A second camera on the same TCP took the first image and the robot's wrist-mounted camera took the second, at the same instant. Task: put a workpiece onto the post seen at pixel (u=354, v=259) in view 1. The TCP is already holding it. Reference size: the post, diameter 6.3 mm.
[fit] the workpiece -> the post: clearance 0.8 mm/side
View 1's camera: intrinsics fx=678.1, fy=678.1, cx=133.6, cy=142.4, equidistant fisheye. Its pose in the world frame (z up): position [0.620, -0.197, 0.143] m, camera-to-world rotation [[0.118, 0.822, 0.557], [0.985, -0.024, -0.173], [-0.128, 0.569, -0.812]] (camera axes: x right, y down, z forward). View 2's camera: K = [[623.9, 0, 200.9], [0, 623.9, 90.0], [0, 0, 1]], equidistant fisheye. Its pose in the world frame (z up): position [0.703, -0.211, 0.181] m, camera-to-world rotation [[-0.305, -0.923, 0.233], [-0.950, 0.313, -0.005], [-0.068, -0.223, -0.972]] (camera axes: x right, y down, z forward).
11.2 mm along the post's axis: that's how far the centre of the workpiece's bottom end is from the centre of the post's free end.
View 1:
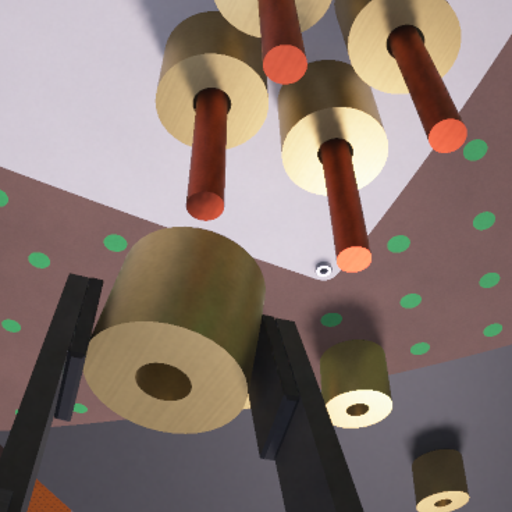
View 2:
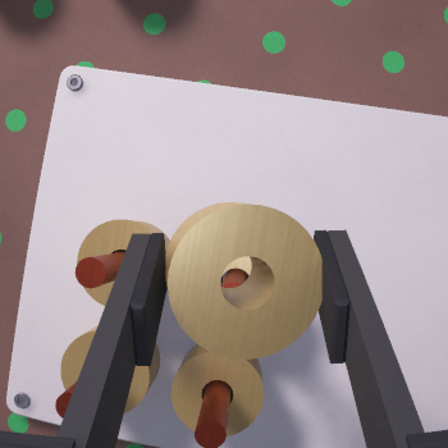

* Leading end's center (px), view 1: (193, 284)
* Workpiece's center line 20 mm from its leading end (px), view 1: (164, 377)
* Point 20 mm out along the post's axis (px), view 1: (367, 349)
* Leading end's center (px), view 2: (229, 266)
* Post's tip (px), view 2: (90, 272)
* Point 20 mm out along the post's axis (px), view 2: (61, 279)
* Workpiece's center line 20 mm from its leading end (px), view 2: (246, 282)
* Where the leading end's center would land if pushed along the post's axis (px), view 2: (231, 263)
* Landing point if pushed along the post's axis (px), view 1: (197, 236)
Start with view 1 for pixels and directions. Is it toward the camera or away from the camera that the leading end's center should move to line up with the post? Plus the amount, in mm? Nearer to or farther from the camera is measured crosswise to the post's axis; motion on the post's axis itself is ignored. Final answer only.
Away, 8 mm
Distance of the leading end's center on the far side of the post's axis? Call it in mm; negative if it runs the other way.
-8
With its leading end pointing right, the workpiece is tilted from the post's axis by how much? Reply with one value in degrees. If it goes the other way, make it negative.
+6.7
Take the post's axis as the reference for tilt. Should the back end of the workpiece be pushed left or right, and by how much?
Right, 6.7°
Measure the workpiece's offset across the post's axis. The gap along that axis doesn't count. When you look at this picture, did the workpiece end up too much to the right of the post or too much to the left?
left
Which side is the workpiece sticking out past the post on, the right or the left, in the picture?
left
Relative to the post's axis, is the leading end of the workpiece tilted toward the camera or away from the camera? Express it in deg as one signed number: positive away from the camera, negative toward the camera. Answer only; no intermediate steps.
+6.3
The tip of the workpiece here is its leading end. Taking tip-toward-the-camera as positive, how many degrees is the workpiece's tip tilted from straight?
-6.3 degrees
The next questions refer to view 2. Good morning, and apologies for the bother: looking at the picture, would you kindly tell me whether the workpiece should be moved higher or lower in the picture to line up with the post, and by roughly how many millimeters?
Lower, by 2 mm
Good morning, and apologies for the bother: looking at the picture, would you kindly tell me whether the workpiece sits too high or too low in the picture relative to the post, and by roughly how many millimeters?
Too high, by 2 mm
